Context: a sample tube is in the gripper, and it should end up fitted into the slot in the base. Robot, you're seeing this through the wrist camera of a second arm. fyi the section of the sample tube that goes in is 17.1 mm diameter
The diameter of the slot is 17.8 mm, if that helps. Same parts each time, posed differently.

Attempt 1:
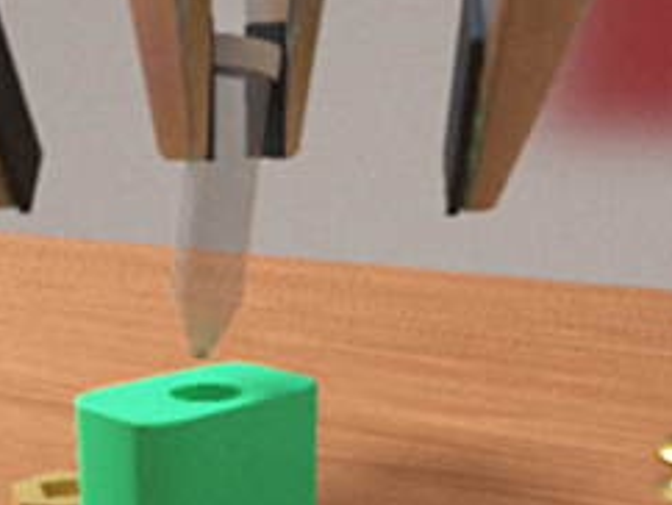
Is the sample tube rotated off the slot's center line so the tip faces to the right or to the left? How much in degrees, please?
Left, 8 degrees
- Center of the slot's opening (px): [206, 392]

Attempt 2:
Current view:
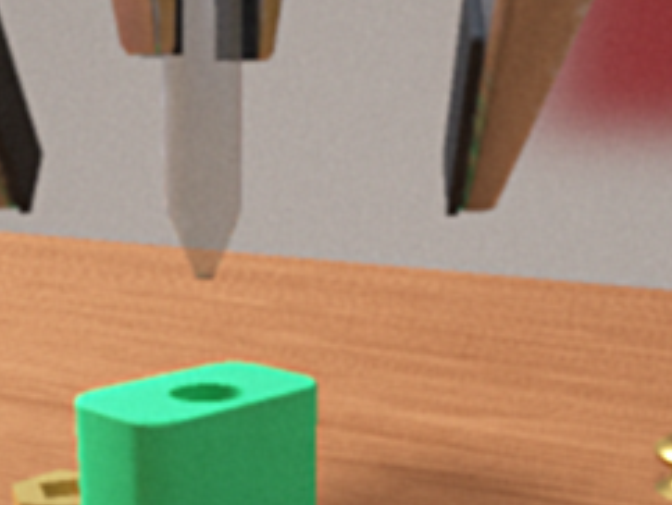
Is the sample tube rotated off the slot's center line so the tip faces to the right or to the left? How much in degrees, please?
0 degrees
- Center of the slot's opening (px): [206, 392]

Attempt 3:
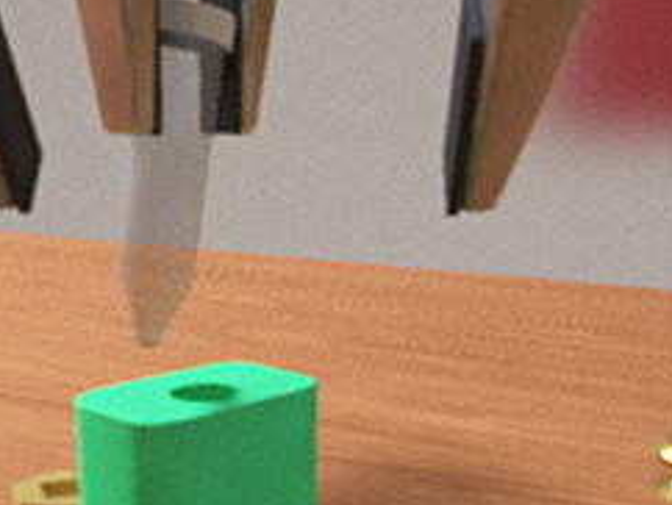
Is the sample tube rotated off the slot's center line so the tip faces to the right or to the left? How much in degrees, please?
Left, 9 degrees
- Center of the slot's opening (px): [206, 392]

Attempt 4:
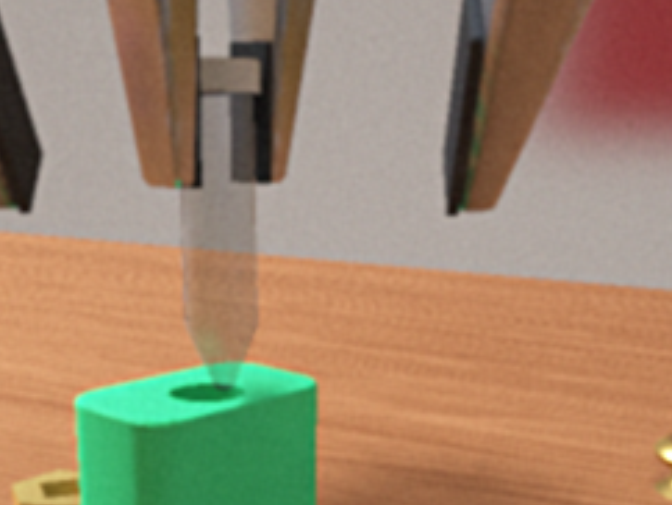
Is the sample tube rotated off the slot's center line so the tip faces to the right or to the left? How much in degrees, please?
Right, 1 degree
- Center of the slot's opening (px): [206, 392]

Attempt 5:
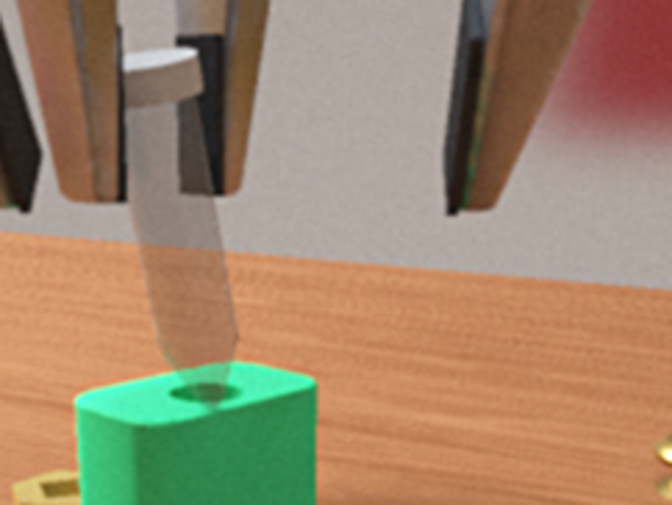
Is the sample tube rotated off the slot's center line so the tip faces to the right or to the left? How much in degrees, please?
Right, 9 degrees
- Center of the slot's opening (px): [206, 392]

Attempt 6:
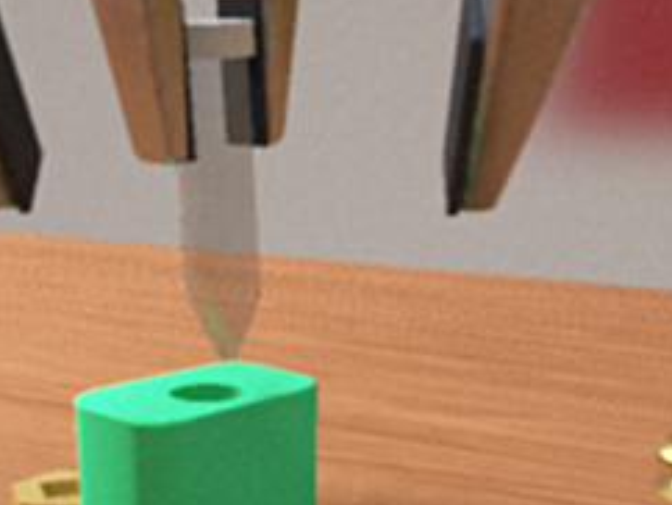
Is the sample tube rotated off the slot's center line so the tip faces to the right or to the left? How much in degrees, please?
Right, 4 degrees
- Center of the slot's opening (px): [206, 392]

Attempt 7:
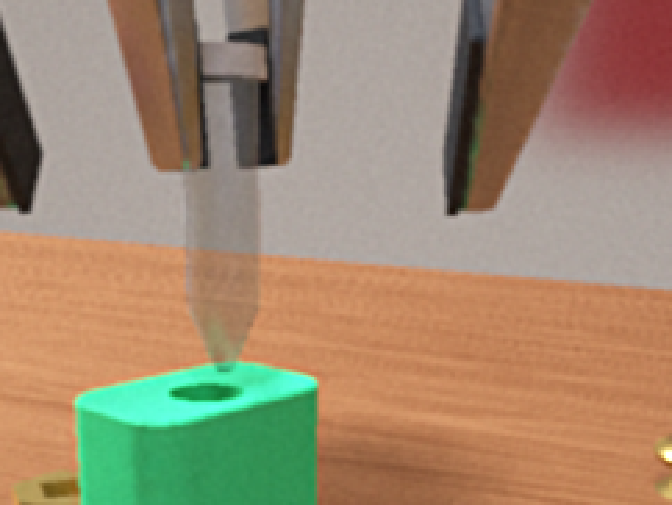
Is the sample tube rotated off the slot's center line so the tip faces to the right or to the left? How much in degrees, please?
0 degrees
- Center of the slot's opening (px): [206, 392]
